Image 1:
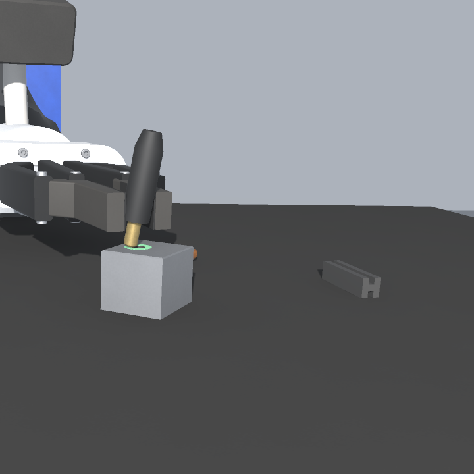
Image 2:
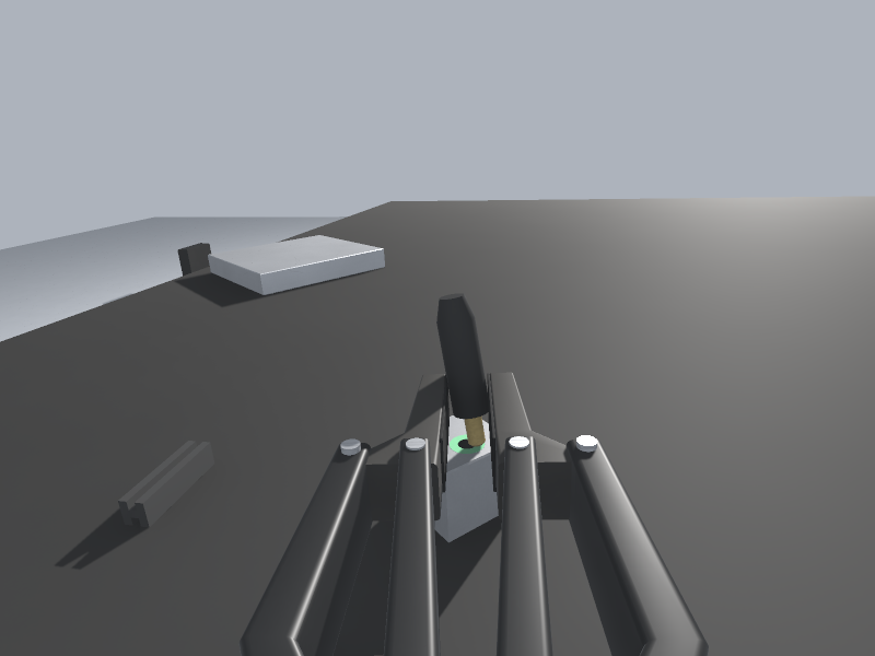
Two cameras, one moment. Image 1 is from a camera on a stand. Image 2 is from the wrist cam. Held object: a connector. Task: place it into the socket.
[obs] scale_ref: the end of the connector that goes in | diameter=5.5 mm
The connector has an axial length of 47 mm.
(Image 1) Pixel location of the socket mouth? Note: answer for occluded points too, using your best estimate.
(138, 246)
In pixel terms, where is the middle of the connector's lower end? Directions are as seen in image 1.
(130, 245)
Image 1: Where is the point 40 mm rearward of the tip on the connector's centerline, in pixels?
(148, 149)
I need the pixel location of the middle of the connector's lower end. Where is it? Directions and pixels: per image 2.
(477, 443)
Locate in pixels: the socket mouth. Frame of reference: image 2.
(467, 444)
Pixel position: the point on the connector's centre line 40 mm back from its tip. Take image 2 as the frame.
(455, 320)
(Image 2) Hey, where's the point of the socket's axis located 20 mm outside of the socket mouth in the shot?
(465, 386)
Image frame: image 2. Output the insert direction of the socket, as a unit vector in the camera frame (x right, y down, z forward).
[0.05, 0.94, 0.34]
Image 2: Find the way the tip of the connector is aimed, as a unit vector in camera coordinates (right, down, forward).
[0.17, 0.96, 0.22]
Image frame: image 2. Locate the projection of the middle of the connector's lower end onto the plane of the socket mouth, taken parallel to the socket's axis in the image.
(477, 445)
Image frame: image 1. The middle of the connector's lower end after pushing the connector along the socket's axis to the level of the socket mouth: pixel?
(130, 246)
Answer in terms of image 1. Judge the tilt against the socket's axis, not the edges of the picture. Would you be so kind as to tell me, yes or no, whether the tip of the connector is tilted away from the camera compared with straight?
Yes
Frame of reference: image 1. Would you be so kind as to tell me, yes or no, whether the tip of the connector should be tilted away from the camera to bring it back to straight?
No
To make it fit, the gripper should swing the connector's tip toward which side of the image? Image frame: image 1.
Right
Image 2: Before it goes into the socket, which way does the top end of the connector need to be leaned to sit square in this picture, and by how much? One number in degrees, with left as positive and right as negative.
-8°
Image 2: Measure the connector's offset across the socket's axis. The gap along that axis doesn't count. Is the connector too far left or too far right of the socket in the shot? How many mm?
Right, 3 mm
